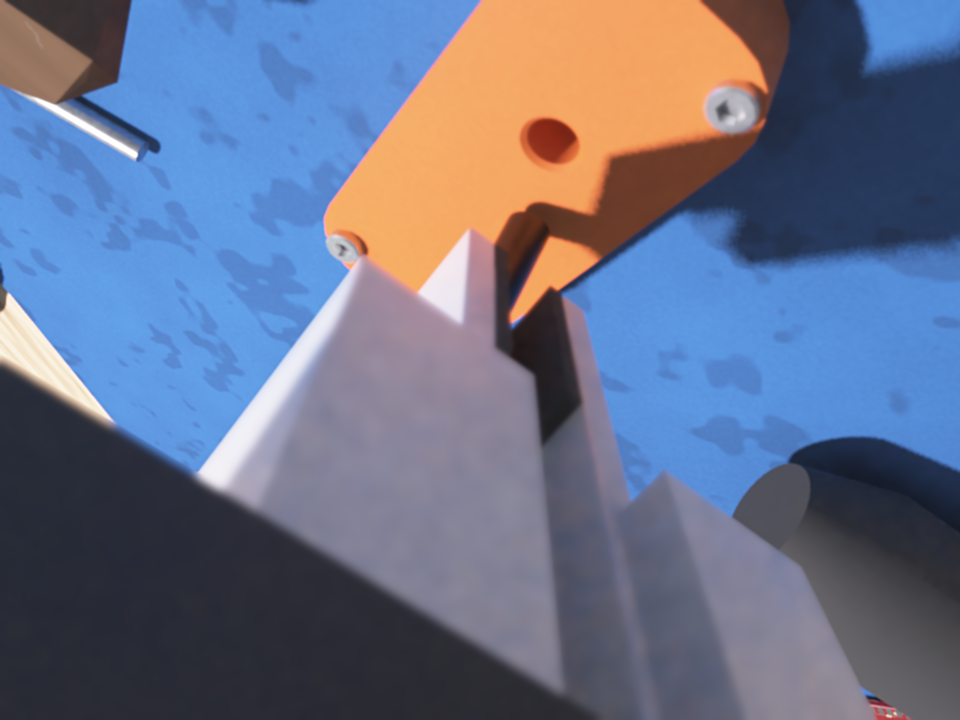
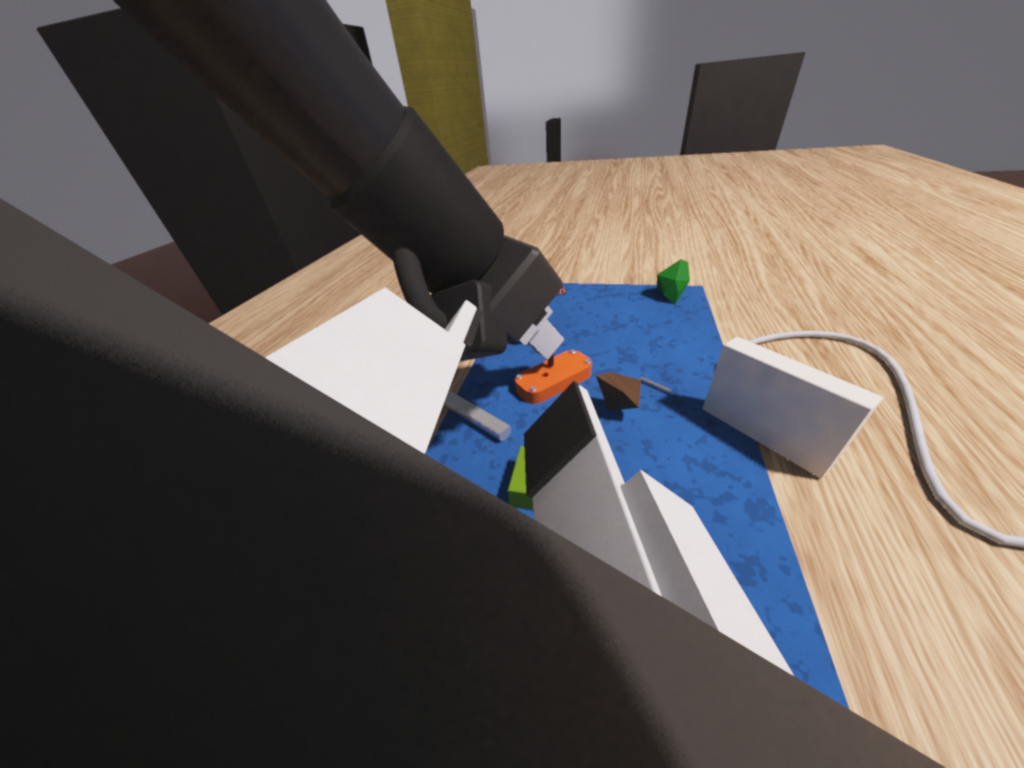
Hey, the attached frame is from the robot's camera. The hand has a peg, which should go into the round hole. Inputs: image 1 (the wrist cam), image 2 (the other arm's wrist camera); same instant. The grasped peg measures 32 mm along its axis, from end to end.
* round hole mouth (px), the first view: [551, 145]
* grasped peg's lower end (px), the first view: [528, 228]
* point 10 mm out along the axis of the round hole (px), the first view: [522, 198]
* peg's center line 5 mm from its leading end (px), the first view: [514, 255]
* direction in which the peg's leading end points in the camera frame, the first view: [0.38, -0.74, 0.55]
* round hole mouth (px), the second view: [544, 374]
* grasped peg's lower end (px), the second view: [550, 364]
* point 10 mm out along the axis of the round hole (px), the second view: [544, 365]
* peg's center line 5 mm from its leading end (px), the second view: [550, 360]
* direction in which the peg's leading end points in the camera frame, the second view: [0.07, 0.78, 0.62]
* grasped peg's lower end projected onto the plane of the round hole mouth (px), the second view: [550, 366]
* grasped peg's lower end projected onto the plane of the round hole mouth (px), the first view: [534, 216]
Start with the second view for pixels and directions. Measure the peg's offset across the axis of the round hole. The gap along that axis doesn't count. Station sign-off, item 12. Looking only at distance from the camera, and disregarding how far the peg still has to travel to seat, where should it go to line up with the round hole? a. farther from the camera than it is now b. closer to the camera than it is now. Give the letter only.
b
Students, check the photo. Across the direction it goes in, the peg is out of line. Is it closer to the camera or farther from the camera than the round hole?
Farther
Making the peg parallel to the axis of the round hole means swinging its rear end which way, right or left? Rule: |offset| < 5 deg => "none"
none
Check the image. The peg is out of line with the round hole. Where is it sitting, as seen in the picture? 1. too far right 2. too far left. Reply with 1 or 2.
1
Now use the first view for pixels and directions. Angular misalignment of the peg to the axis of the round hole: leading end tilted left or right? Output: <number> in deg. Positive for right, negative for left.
0.2
